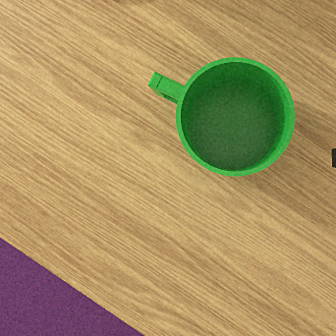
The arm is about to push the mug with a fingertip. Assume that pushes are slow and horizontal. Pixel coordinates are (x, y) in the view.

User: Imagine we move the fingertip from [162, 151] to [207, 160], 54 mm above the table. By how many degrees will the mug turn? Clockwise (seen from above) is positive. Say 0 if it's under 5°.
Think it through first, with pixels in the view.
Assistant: In the view, it goes mostly right.
The center of mass is at [227, 119].
The push's line passes below the center of mass.
Pushing right, below the center of mass, turns it counterclockwise.
Answer: -24
